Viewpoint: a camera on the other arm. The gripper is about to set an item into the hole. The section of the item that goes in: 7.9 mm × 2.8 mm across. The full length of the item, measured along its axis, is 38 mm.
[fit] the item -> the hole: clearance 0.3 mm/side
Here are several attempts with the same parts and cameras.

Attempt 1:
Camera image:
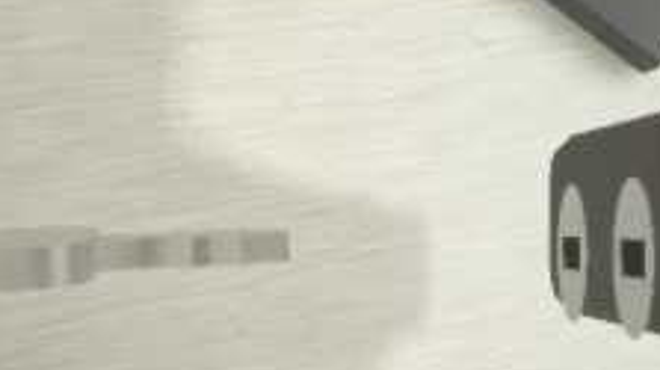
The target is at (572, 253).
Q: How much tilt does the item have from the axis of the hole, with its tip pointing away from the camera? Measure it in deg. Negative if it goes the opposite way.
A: 0.1

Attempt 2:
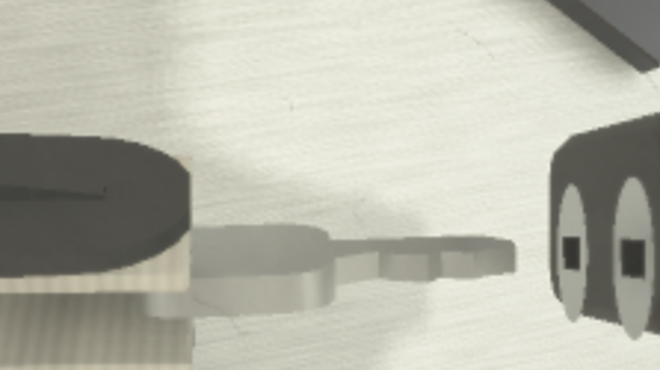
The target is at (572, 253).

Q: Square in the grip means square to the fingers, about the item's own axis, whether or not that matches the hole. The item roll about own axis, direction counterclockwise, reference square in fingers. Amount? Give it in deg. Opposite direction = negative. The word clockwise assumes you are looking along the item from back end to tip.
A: 17.3

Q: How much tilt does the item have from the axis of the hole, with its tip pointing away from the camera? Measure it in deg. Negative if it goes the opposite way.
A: 0.0

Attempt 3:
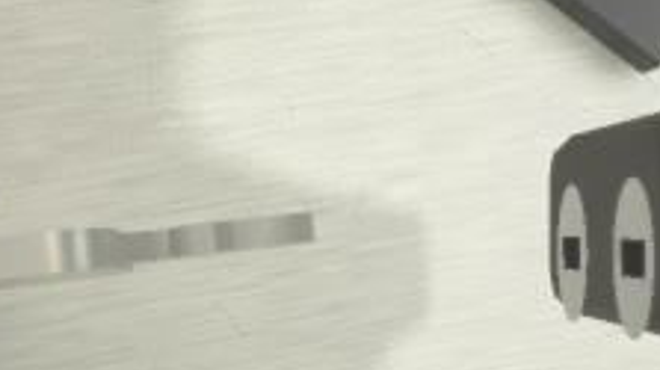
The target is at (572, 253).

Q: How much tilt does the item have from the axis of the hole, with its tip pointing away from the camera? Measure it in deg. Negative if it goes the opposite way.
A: -6.3

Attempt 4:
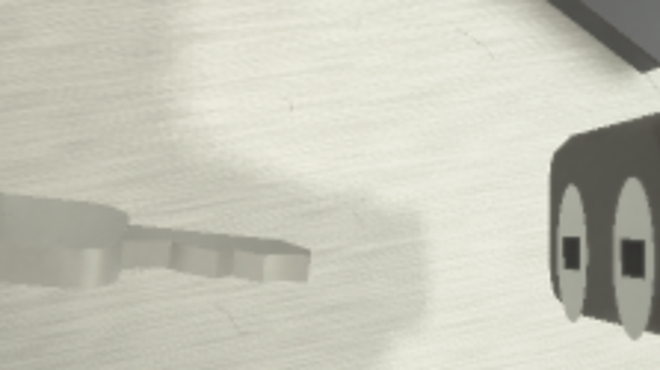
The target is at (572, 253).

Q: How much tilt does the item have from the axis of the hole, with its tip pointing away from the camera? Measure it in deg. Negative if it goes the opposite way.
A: 0.1

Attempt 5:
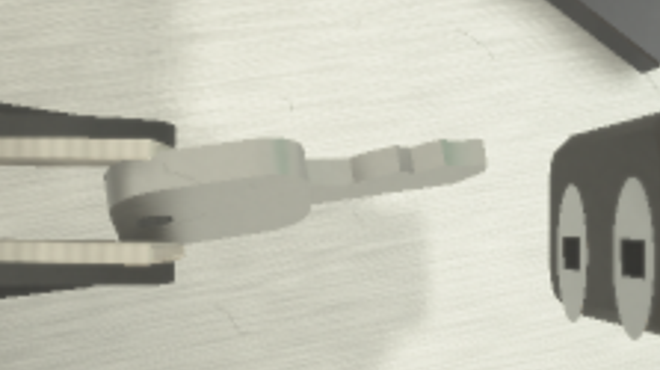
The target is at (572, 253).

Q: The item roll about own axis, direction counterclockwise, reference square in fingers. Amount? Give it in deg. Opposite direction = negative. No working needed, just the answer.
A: 16.4

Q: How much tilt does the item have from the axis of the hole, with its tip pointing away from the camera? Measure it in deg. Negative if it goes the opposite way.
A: -0.2

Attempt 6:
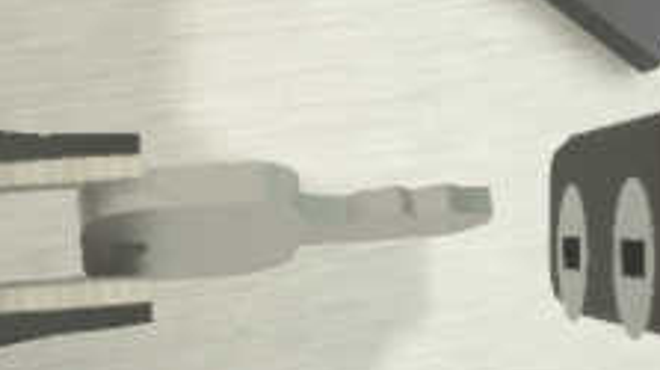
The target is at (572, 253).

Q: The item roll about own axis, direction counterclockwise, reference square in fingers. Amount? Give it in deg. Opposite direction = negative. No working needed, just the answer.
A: 20.3

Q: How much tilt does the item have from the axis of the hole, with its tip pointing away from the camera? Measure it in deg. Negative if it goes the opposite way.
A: 4.9

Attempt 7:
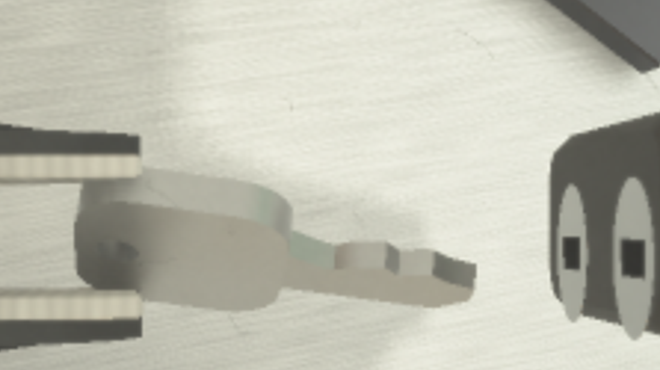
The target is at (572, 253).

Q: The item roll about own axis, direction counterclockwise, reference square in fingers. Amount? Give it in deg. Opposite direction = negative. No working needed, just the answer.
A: 28.5

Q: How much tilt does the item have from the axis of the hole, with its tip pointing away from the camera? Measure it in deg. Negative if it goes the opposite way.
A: 0.9

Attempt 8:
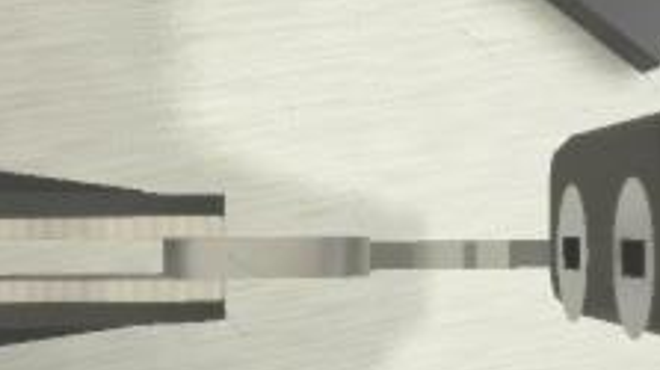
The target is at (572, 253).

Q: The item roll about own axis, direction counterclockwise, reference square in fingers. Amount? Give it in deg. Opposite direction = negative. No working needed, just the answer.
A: 0.0

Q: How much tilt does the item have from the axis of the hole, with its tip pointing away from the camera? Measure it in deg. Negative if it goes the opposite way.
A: 0.0
